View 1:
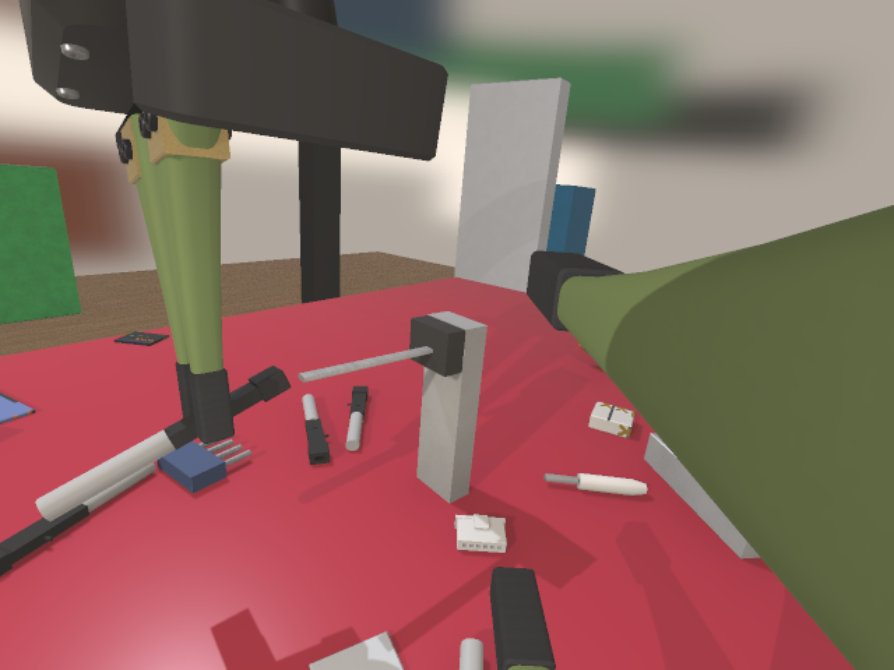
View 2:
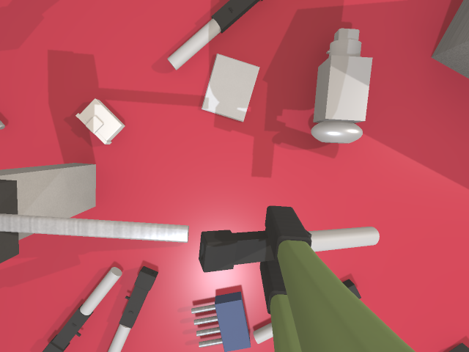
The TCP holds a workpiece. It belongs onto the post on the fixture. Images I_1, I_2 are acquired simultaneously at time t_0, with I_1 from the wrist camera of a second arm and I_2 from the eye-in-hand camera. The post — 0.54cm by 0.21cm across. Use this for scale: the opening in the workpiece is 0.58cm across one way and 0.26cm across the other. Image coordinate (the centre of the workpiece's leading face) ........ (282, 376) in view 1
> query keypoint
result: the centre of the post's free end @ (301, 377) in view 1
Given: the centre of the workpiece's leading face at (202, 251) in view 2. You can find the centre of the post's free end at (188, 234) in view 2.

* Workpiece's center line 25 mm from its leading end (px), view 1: (213, 415)
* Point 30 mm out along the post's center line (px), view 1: (209, 398)
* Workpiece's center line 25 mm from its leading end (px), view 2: (272, 245)
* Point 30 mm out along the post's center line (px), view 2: (285, 240)
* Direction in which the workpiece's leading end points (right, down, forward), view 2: [-0.93, -0.01, -0.36]
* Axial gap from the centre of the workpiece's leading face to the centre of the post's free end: 4.6 mm
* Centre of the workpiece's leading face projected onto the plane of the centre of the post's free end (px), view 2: (187, 250)
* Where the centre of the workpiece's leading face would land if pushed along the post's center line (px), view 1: (294, 373)
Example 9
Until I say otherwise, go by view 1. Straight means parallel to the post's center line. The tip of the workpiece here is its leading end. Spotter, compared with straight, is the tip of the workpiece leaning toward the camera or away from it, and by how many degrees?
Toward the camera, 8.3°
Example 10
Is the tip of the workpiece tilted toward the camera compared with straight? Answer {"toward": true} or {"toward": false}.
{"toward": true}
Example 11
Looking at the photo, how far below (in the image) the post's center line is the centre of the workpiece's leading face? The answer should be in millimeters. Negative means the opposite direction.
-2.1
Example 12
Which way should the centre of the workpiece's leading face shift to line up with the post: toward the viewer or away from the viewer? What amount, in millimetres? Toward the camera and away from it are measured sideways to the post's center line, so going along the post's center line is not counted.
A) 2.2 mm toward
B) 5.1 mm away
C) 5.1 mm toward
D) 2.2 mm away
C
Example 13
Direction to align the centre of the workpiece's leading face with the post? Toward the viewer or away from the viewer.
Toward
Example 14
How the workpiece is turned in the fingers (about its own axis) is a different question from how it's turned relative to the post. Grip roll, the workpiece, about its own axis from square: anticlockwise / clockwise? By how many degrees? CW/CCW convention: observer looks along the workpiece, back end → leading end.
0.5° anticlockwise
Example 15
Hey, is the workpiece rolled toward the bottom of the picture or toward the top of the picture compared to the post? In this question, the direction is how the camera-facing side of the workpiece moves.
Up
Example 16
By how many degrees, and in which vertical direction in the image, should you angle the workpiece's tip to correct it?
18.1° down
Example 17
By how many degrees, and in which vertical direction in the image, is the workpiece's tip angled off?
18.1° up
